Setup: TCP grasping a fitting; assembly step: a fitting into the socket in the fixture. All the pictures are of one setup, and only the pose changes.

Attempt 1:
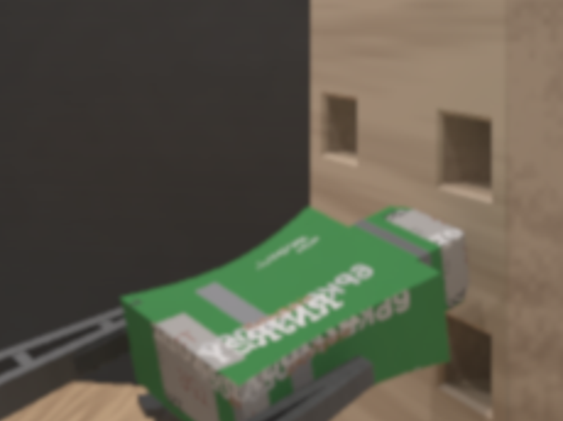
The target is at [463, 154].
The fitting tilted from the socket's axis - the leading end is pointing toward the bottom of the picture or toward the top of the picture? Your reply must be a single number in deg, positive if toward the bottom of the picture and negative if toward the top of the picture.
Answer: -19
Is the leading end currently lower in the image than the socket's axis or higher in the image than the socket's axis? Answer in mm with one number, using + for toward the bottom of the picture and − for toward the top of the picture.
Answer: 17.5
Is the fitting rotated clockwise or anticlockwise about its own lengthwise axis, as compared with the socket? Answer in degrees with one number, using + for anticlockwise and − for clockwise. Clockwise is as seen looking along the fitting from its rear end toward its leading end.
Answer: -13
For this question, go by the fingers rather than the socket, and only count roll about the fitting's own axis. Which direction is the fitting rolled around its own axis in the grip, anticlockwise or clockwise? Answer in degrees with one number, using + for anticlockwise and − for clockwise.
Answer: 0
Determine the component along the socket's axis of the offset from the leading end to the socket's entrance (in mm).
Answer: 5.5 mm

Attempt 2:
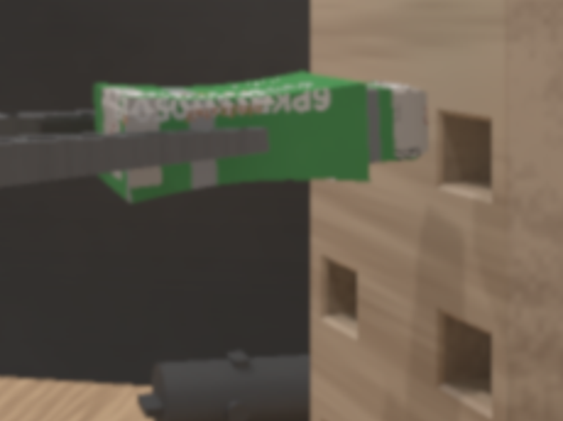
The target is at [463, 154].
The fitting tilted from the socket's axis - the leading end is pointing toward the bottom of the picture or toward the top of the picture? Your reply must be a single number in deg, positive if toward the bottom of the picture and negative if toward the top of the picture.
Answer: -2
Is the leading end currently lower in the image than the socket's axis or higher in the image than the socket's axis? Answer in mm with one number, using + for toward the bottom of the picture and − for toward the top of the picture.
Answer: -7.6
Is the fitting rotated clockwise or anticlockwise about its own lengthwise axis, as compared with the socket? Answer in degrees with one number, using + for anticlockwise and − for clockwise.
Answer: 0
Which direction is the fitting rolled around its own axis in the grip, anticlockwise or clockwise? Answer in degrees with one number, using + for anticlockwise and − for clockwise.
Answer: 0
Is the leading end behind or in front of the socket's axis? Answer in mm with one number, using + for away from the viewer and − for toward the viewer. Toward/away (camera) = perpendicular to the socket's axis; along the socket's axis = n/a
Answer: 3.1
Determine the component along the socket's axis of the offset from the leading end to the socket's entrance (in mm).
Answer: 9.4 mm

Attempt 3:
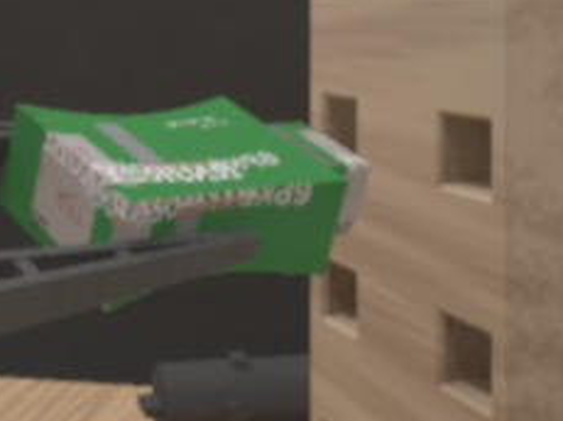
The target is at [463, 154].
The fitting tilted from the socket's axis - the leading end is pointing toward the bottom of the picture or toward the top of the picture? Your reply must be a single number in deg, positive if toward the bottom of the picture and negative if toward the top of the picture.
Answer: -2
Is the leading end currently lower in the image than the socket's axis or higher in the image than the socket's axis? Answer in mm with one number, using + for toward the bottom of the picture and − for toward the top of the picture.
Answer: 2.9
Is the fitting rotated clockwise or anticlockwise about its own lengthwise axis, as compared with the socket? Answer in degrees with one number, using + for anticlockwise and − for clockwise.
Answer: -19
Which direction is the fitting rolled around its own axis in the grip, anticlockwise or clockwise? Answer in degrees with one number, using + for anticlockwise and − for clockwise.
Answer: 0
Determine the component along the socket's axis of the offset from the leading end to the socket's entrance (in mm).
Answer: 27.4 mm

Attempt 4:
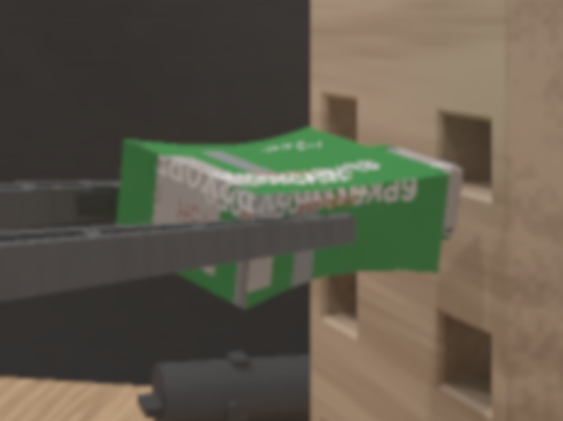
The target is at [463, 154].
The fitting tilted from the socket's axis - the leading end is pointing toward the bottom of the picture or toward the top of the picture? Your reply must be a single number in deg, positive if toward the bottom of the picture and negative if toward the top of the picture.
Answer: -2
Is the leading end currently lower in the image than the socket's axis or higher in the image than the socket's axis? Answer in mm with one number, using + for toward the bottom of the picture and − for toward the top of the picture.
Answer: 6.5
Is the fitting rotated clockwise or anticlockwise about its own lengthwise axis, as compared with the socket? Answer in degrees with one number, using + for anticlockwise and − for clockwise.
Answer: -8
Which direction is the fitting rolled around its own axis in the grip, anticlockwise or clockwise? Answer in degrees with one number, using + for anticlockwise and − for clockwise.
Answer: -8
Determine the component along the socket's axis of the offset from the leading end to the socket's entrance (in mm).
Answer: 7.2 mm

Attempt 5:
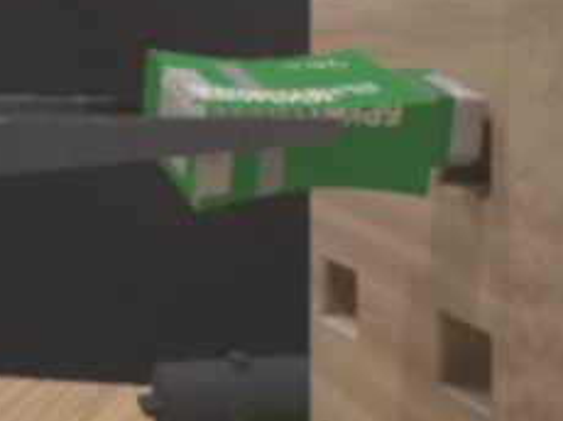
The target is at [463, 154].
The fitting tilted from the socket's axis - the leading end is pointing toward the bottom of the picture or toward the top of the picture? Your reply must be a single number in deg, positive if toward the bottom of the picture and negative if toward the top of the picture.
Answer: 0
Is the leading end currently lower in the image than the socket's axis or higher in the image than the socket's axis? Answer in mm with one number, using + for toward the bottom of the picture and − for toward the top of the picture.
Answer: -7.7
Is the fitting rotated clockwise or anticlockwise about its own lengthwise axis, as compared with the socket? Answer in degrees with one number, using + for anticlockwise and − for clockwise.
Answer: -14
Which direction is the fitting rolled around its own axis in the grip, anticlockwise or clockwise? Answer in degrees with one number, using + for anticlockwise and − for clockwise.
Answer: -14
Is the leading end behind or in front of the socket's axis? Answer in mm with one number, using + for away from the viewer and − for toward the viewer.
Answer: -1.2
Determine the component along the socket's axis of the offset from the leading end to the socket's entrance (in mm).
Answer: 0.1 mm

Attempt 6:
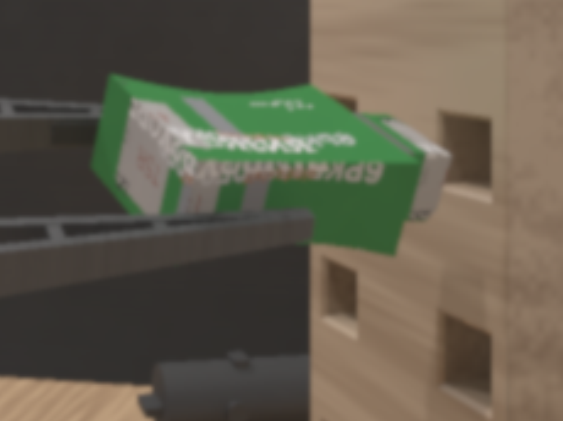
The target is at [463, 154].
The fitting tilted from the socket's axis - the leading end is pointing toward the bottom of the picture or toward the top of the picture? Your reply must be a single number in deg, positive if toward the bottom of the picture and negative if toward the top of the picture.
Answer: 3
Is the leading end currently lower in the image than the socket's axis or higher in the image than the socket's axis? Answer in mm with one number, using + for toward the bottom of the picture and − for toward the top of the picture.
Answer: 2.0
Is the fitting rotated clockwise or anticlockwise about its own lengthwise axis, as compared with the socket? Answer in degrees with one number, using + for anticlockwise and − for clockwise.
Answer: -18
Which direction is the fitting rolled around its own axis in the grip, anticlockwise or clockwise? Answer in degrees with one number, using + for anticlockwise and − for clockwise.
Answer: 1
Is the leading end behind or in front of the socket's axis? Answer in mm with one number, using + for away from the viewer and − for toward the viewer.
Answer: -1.2
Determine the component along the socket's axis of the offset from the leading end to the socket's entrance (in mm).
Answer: 10.2 mm
